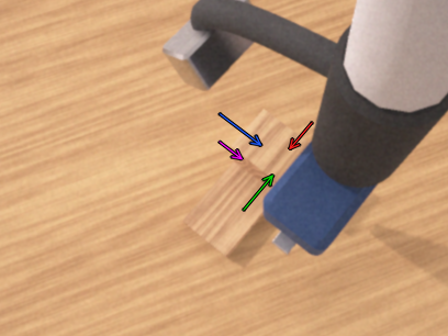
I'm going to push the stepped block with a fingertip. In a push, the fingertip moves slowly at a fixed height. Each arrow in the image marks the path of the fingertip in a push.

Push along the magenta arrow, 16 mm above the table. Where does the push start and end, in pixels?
From [219, 141] to [241, 158]

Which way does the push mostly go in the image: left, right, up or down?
right

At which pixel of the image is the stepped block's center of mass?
[258, 171]

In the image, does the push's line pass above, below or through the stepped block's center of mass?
Through it

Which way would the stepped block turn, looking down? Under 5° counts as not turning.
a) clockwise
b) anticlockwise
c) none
c
